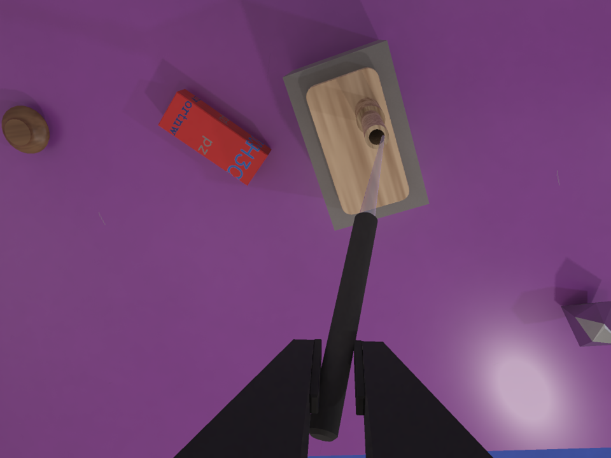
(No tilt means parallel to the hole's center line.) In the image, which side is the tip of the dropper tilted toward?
Right

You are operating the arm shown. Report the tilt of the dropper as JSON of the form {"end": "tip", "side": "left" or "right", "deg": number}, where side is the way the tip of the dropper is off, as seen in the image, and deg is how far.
{"end": "tip", "side": "right", "deg": 10}

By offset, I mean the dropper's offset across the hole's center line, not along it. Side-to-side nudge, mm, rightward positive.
-1.6 mm

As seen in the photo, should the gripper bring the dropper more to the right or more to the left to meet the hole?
It should bring it more to the left.

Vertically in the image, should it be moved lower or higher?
Lower

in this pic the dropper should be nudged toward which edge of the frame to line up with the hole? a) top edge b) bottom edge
b

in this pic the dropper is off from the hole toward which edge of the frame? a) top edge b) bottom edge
a

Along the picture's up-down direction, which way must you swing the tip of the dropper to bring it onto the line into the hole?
Downward
